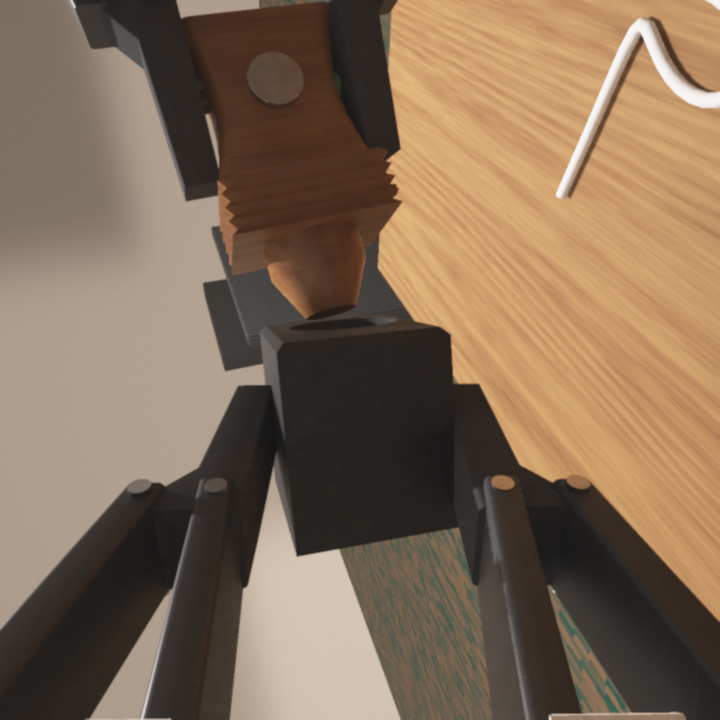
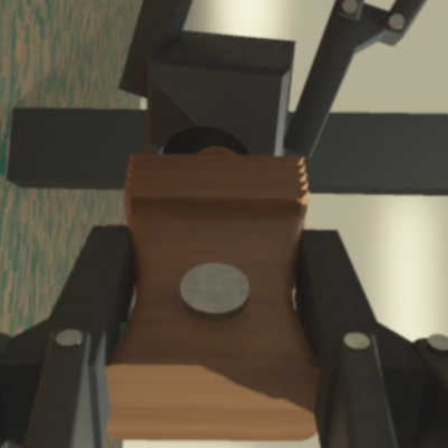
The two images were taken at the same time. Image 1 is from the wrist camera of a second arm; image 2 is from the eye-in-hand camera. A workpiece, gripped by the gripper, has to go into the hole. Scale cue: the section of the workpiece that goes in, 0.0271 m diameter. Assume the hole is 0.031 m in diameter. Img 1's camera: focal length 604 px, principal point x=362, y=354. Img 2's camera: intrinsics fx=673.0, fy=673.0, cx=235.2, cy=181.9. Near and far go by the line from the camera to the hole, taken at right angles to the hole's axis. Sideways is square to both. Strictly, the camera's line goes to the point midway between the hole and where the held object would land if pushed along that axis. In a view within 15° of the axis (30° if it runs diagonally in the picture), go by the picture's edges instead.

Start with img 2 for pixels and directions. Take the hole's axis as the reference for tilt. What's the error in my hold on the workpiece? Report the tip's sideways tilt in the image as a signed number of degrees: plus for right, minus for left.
-12.5°

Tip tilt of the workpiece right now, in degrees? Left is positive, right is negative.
+12.5°

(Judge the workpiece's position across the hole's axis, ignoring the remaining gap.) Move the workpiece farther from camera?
Yes

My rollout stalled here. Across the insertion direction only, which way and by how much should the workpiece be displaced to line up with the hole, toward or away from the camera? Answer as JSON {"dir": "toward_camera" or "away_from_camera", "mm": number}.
{"dir": "away_from_camera", "mm": 6}

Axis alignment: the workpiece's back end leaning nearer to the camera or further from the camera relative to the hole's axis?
Further

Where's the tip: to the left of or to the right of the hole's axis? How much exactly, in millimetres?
2 mm right
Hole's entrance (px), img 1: x=342, y=323
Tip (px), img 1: x=331, y=312
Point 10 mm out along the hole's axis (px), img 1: x=340, y=288
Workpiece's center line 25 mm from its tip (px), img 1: x=307, y=227
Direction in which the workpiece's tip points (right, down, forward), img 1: [0.27, 0.96, -0.07]
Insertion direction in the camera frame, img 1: [0.08, 0.99, 0.14]
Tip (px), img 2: x=216, y=166
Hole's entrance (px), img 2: x=205, y=174
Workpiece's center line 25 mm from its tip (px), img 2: x=216, y=220
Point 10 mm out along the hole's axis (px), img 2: x=199, y=187
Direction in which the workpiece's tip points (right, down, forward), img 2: [-0.01, -0.60, 0.80]
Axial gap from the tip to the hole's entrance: 4 mm
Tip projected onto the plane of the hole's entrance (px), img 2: x=218, y=161
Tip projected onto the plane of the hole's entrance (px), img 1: x=332, y=326

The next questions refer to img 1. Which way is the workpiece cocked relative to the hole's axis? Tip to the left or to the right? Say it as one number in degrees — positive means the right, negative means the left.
10.8

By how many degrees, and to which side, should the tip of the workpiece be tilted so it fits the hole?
10.8° to the left

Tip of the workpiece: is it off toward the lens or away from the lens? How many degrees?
Toward the lens, 13.0°

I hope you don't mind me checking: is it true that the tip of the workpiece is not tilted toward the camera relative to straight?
No
